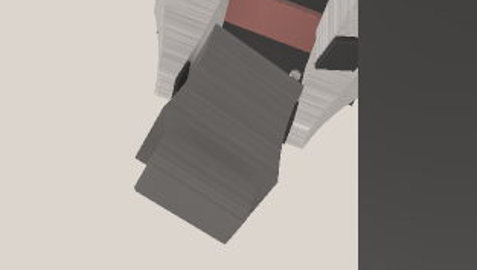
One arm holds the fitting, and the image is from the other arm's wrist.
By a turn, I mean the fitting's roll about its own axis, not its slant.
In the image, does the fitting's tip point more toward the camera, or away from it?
toward
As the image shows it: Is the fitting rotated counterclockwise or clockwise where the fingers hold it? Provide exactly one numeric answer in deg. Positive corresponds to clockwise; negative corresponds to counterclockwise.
+15.5
